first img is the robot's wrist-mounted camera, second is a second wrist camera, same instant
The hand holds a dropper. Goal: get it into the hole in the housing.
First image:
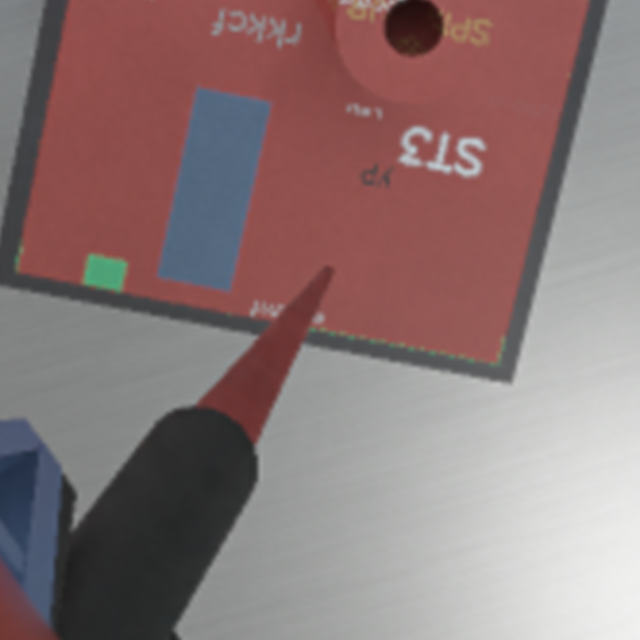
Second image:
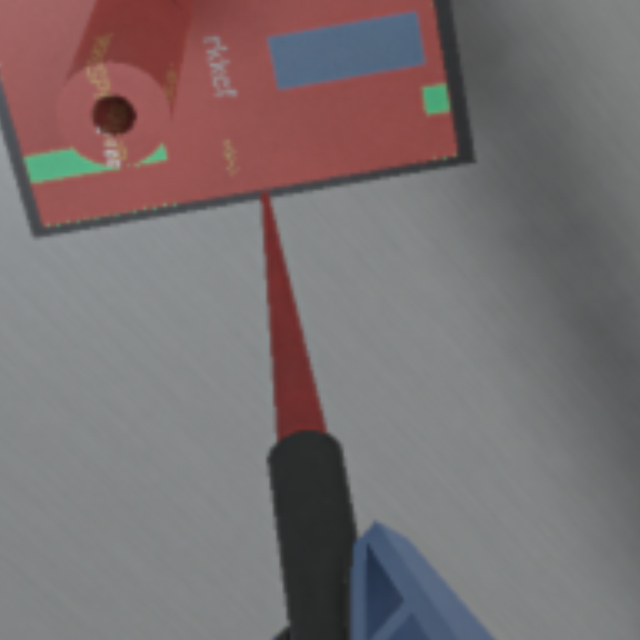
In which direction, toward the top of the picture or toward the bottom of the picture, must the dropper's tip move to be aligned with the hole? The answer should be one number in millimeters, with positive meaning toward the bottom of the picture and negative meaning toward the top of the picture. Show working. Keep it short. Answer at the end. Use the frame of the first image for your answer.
Leading end at x=328, y=271, hole at x=413, y=26
Gap along the axis ≈ 23.0 mm
Pushed straight in, it lands at x=313, y=210
Its miss has a component of 183.2 px toward the bottom of the picture
Scale that way ≈ 9.11 px/mm
Offset = 183.2 / 9.11 = 20.1 mm
Answer: -20.1

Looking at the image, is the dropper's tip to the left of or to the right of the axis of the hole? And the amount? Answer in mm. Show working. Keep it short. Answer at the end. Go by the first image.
Leading end at x=328, y=271, hole at x=413, y=26
Gap along the axis ≈ 23.0 mm
Pushed straight in, it lands at x=313, y=210
Its miss has a component of 98.9 px to the left
Scale that way ≈ 9.28 px/mm
Offset = 98.9 / 9.28 = 10.7 mm
Answer: 10.7 mm left

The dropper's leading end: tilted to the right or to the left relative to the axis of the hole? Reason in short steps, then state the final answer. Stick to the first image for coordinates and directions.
Leading end at x=328, y=271
50 mm back along its center line: x=187, y=482
If it were straight, that would be at x=381, y=480
The difference has a component of 192.4 px to the left
At about 14.51 px/mm, that's 192.4 / 14.51 = 13.3 mm
Its rear end leans asin(13.3 / 50) = 15° that way, so its leading end points to the right
Answer: right
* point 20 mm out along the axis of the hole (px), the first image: x=438, y=58
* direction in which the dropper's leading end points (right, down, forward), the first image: [0.22, -0.19, 0.96]
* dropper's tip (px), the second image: x=264, y=194
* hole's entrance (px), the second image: x=113, y=115
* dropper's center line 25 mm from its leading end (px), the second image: x=284, y=322
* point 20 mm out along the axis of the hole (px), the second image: x=97, y=171
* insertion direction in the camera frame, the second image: [-0.05, -0.41, 0.91]
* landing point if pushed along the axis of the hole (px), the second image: x=268, y=127

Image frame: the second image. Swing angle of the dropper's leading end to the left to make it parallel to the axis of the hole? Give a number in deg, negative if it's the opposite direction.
-9

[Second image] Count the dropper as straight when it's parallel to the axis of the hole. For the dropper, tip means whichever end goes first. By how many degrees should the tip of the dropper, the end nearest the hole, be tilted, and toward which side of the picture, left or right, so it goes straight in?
9° to the right
